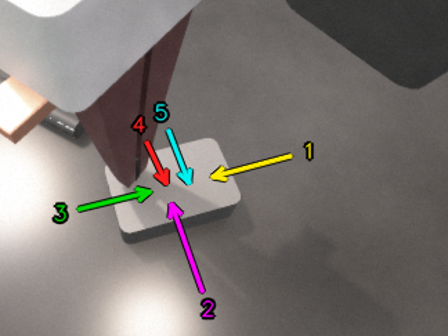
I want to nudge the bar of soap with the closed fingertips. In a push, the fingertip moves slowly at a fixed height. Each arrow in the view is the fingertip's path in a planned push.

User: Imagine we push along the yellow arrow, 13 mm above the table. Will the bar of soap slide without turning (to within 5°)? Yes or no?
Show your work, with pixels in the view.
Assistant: The push goes from (290, 156) to (213, 176).
In the view, it goes mostly left.
The center of mass is at (170, 189).
The push's line passes through the center of mass.
Pushing left, through the center of mass, slides it with almost no turn.
Answer: Yes
